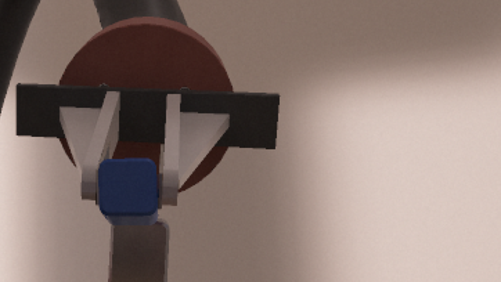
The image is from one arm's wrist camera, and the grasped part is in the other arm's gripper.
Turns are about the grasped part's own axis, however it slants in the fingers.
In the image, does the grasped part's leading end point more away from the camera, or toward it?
toward
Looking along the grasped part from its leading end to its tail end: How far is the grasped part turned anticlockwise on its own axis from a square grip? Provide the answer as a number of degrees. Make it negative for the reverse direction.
5
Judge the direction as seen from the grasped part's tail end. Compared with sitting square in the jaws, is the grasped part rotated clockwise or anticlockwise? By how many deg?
clockwise, 5°
